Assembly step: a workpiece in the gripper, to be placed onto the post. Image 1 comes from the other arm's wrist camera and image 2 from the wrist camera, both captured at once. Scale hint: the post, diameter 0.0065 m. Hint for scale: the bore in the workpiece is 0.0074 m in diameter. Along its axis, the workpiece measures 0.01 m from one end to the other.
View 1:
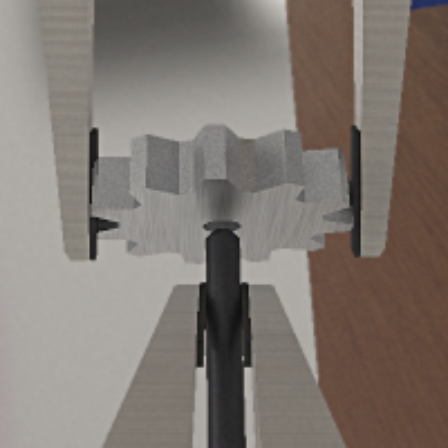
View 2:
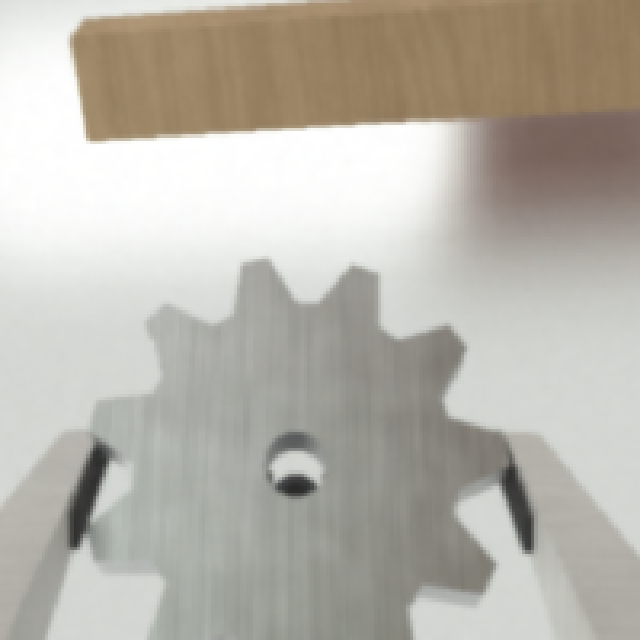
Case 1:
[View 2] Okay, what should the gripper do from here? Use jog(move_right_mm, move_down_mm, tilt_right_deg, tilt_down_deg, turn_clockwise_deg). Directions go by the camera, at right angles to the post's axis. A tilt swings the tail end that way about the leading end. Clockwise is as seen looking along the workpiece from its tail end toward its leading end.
jog(0.0, 1.6, 0, 0, 0)
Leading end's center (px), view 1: (222, 226)
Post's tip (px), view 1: (222, 230)
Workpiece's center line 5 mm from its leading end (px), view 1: (221, 200)
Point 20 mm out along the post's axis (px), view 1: (220, 131)
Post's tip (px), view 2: (295, 498)
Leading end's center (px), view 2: (295, 482)
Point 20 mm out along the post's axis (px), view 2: (295, 461)
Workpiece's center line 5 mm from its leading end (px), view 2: (295, 473)
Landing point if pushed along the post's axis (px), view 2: (295, 484)
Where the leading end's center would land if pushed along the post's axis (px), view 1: (222, 233)
